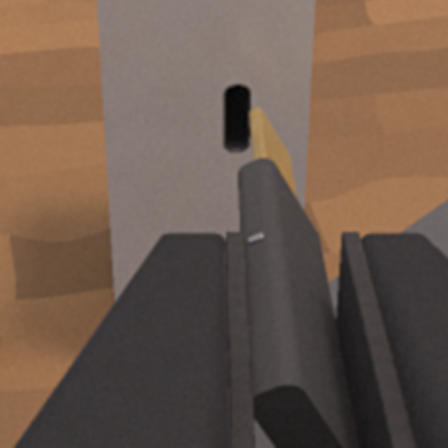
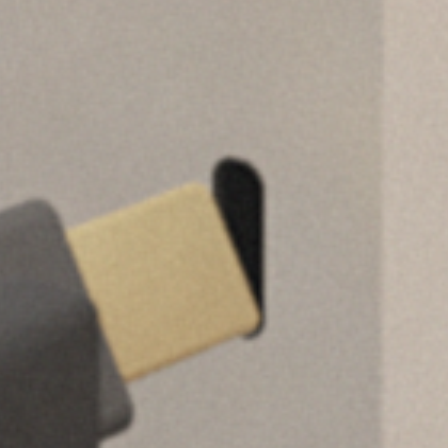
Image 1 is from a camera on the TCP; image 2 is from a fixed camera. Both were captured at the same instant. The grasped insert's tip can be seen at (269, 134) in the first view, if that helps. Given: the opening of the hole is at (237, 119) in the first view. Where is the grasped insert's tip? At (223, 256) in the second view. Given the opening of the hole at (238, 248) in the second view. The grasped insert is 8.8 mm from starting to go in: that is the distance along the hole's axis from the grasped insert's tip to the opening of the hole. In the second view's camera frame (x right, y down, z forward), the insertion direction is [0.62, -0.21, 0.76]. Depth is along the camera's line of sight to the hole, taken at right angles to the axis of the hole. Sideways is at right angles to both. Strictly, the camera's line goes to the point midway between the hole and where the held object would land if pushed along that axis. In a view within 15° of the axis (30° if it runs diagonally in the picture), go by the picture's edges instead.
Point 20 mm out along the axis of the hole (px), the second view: (79, 325)
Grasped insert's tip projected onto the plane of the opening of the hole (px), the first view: (264, 104)

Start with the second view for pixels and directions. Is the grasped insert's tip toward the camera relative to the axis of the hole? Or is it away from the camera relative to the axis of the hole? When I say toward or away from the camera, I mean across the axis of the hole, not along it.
Toward

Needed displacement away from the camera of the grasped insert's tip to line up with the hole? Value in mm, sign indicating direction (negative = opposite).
+5.7
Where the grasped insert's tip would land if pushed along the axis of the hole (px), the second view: (290, 223)

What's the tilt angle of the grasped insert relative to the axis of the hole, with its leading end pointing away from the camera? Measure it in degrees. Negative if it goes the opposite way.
-1

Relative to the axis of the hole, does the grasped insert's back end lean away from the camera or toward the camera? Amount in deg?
Away, 1 deg

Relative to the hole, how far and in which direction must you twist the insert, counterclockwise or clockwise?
Twist it 28° clockwise.

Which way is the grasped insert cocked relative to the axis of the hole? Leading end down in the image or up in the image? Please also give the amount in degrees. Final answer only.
Down, 3 deg

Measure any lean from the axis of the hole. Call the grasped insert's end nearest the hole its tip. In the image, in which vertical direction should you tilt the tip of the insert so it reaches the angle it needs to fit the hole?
Up
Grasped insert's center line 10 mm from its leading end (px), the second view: (137, 290)

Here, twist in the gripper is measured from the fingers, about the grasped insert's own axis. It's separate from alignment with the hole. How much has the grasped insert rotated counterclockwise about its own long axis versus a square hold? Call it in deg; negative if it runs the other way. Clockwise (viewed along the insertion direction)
+28
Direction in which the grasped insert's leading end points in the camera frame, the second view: [0.65, -0.18, 0.74]
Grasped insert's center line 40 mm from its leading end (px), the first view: (296, 342)

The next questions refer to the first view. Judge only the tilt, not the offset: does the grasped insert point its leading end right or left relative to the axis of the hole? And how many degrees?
Right, 2 deg

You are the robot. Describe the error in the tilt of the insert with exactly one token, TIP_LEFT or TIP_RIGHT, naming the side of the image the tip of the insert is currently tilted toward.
TIP_RIGHT
